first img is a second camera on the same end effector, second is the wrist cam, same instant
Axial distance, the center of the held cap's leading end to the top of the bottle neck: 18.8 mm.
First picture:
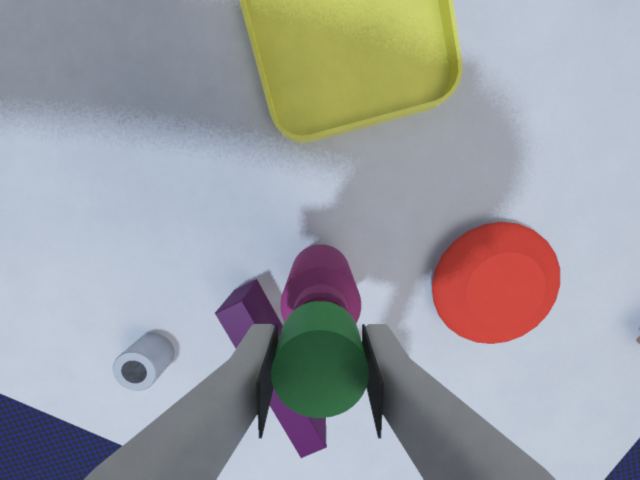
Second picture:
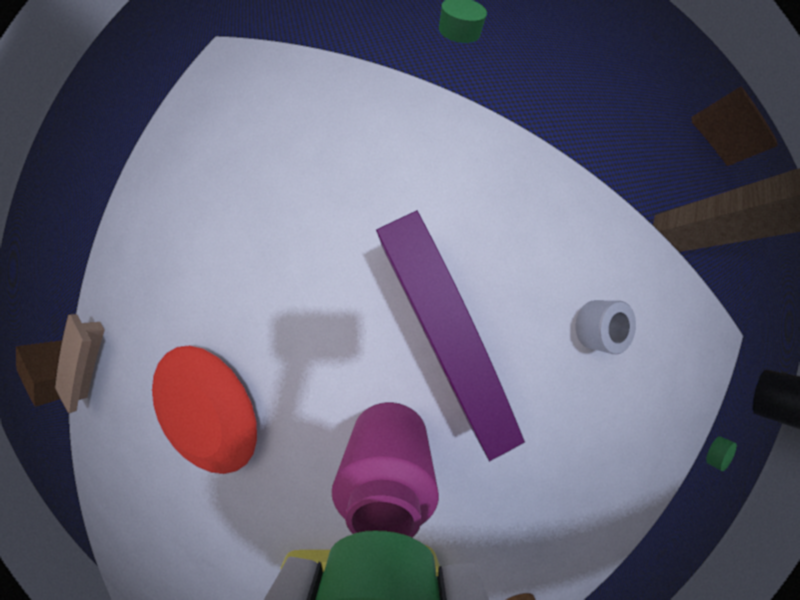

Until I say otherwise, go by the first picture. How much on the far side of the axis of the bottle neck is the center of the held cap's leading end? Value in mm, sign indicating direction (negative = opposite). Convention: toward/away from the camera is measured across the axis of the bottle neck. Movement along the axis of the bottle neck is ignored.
-0.8
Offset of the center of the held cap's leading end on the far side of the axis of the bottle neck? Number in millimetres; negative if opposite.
-0.8
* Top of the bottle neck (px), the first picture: (321, 318)
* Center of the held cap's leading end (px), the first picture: (320, 337)
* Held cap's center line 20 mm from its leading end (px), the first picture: (320, 368)
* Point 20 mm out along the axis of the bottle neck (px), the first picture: (321, 341)
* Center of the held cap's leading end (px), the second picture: (381, 563)
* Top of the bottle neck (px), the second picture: (382, 523)
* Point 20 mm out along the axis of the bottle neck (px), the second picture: (379, 564)
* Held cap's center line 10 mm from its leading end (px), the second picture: (379, 587)
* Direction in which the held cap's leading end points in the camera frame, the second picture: [0.00, 0.00, 1.00]
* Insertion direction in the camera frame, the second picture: [0.00, 0.00, 1.00]
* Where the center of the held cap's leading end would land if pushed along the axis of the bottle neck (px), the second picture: (384, 525)
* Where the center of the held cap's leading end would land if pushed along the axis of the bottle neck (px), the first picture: (320, 317)
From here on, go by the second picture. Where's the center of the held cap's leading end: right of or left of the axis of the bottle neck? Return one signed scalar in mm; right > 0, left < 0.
+0.5
